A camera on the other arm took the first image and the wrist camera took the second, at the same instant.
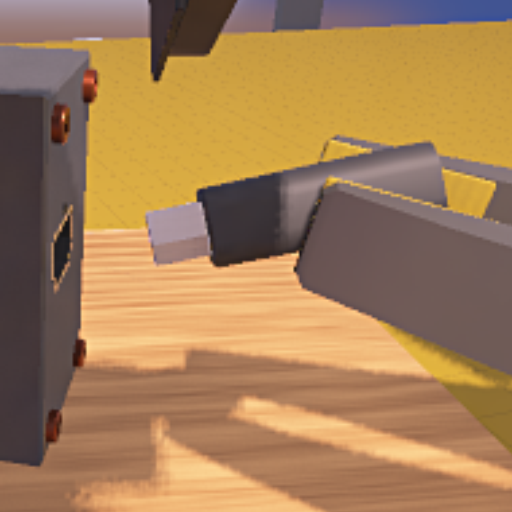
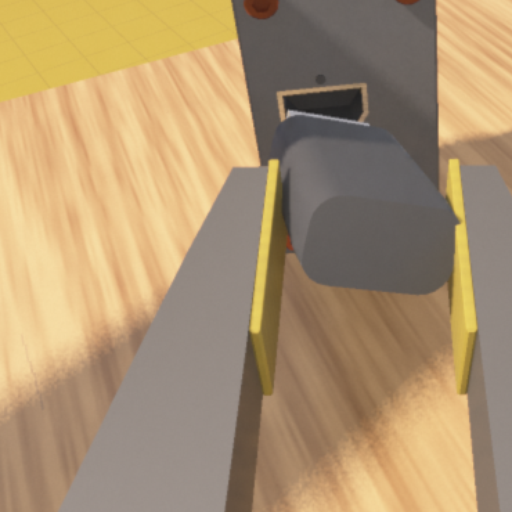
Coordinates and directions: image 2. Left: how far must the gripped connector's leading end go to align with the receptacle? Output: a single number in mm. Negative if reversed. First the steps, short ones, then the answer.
Tip at [323, 139], receptacle at [324, 111]
Gap along the axis ≈ 15.5 mm
Pushed straight in, it lands at [319, 95]
Its miss has a component of 3.5 px left
Scale that way ≈ 5.03 px/mm
Offset = 3.5 / 5.03 = 0.7 mm
=> -0.7
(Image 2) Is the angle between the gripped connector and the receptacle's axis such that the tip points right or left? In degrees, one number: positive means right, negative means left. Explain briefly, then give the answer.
Tip at [323, 139]
30 mm back along its center line: [359, 203]
If it were straight, that would be at [332, 252]
The difference has a component of 30.5 px right
At about 6.7 px/mm, that's 30.5 / 6.7 = 4.6 mm
Its rear end leans asin(4.6 / 30) = 9° that way, so its tip points left
=> -9
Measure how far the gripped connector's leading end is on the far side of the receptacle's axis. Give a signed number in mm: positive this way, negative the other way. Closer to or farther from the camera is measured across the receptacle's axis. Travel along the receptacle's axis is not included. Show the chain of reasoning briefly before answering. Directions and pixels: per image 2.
Image 2: tip at [323, 139], receptacle at [324, 111]
Image 1: tip at [150, 238], receptacle at [62, 249]
Let g be the gap along the axis, d the offset away from image 2's camera, and s the offset to the right in image 2
s ≈ -0.7 mm
In image 2 it looks 5.0 mm out along the axis: 0.54 g + 0.84 d = 5.0
In image 1 it looks 14.8 mm out along the axis: 0.98 g + 0.07 d + 0.16 s = 14.8
Solving: g = 15.5 mm, d = -4.0 mm
=> -4.0
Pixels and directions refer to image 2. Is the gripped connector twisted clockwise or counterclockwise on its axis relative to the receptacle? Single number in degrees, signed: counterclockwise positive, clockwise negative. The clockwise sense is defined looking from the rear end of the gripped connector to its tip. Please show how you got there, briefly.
Across its tip, its midline runs from [282, 133] to [362, 146]
Matched to the receptacle, that would run from [282, 147] to [363, 132]
So it's rolled about 20° clockwise
=> -20
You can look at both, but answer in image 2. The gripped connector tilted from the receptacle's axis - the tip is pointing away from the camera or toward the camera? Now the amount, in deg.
16° away
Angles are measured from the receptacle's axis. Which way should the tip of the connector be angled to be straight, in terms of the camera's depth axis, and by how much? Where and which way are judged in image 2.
Toward the camera, 16°
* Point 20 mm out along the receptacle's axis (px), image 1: [175, 261]
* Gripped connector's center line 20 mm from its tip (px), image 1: [268, 214]
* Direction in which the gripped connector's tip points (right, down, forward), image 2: [-0.23, -0.32, 0.92]
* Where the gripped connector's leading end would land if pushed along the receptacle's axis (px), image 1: [62, 229]
